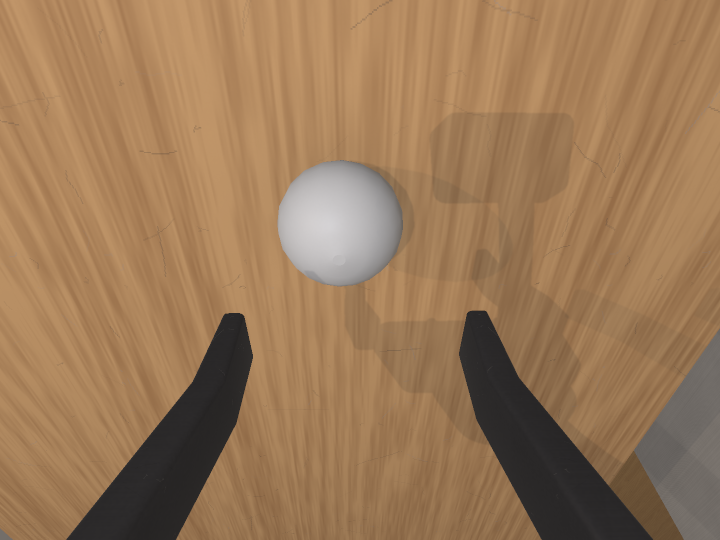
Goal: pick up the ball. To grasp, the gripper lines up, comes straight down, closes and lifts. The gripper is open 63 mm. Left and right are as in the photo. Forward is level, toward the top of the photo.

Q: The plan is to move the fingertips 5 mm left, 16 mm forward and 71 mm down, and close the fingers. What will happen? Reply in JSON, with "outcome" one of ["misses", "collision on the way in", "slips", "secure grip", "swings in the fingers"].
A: {"outcome": "slips"}

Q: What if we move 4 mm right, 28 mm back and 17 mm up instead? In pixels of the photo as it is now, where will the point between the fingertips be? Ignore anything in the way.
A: [369, 441]

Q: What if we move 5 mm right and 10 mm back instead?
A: [374, 357]

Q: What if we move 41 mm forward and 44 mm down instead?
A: [354, 144]

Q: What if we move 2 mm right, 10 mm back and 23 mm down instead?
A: [360, 307]

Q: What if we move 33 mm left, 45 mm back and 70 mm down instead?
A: [287, 298]

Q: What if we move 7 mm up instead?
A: [356, 353]

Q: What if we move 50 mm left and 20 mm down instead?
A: [205, 293]

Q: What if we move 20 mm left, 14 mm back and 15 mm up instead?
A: [285, 409]
